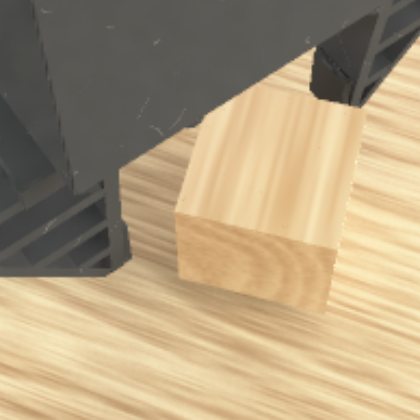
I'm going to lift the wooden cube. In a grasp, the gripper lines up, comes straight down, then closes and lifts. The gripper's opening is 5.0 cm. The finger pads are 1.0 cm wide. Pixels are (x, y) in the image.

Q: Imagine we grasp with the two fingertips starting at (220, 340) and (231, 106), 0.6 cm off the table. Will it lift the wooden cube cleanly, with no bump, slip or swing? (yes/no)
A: yes
